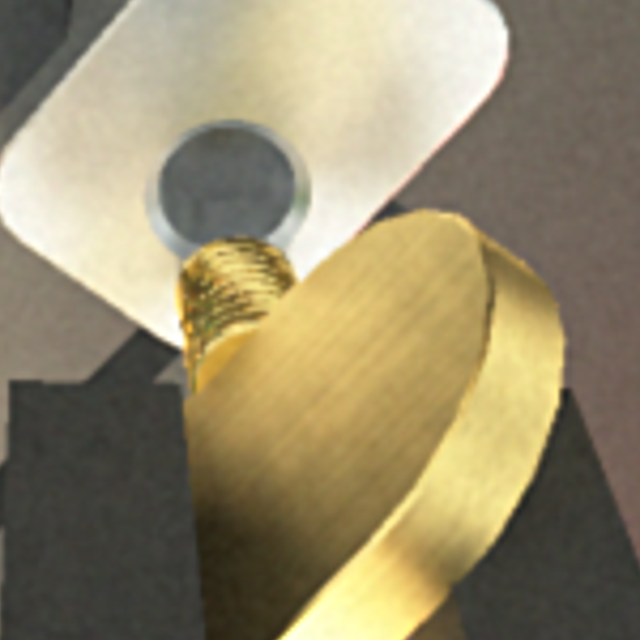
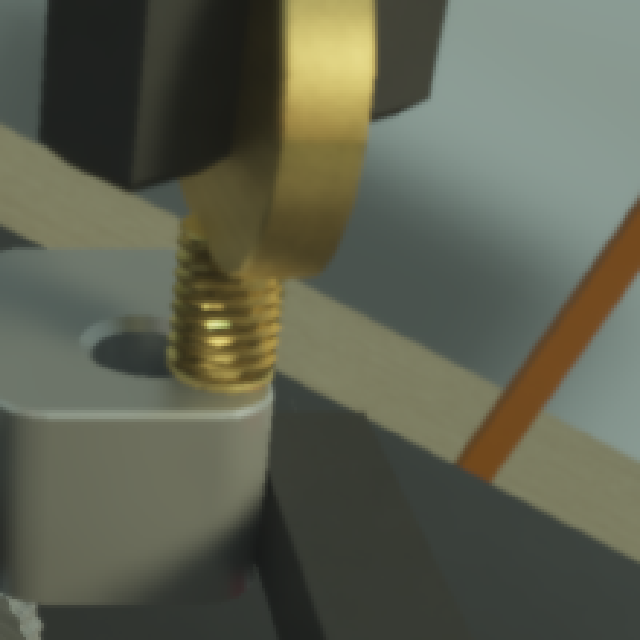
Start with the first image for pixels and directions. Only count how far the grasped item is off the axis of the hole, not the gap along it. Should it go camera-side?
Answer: Yes.
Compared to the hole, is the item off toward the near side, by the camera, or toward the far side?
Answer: Toward the far side, 8 mm.
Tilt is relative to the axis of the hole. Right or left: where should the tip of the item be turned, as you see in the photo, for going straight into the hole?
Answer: right
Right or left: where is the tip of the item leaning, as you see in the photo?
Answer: left
